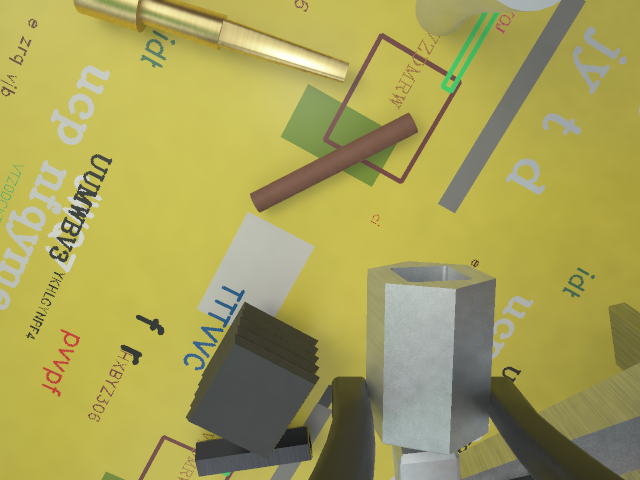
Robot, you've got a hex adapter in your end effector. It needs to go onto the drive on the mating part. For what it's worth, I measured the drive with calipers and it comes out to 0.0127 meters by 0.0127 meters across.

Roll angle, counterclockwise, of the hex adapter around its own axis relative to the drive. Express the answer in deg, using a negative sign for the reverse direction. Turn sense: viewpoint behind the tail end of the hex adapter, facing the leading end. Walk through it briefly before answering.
Across its leading end, its midline runs from x=373, y=428 to x=474, y=419
Matched to the drive, that would run from x=371, y=423 to x=477, y=423
So it's rolled about 11° counterclockwise
So: 11

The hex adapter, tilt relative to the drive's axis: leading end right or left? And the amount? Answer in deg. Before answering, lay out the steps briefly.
Leading end at x=424, y=423
30 mm back along its center line: x=428, y=285
If it were straight, that would be at x=414, y=290
The difference has a component of 15.6 px right
At about 5.08 px/mm, that's 15.6 / 5.08 = 3.1 mm
Its tail end leans asin(3.1 / 30) = 6° that way, so its leading end points left
So: Left, 6°

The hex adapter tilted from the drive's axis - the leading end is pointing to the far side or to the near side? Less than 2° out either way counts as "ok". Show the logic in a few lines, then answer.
If it were straight, the hex adapter would be seen about 56° from end-on
It's seen about 63° from end-on
Its tail end leans 63 - 56 = 7° to the far side, so its leading end points to the near side
So: Near side
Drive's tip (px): x=422, y=436
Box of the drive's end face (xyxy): [394, 419, 453, 455]
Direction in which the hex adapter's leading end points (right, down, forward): [0.00, 0.99, 0.16]
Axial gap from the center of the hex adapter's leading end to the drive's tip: 3.1 mm
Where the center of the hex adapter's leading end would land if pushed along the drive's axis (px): x=425, y=436
